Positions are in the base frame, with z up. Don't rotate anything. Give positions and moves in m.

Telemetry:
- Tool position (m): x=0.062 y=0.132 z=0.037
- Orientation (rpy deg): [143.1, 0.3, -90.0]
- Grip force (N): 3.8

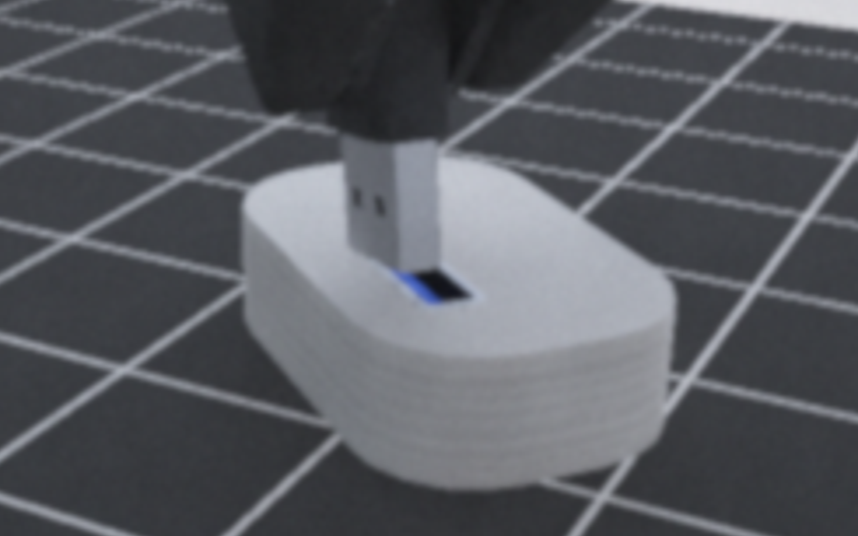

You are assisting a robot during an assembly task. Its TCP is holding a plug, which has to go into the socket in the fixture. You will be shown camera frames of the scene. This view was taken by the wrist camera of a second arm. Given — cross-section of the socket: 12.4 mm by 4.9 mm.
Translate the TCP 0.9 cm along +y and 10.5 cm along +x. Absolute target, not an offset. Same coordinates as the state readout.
x=0.167 y=0.141 z=0.037
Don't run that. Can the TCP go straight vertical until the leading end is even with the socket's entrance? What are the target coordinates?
x=0.062 y=0.132 z=0.033
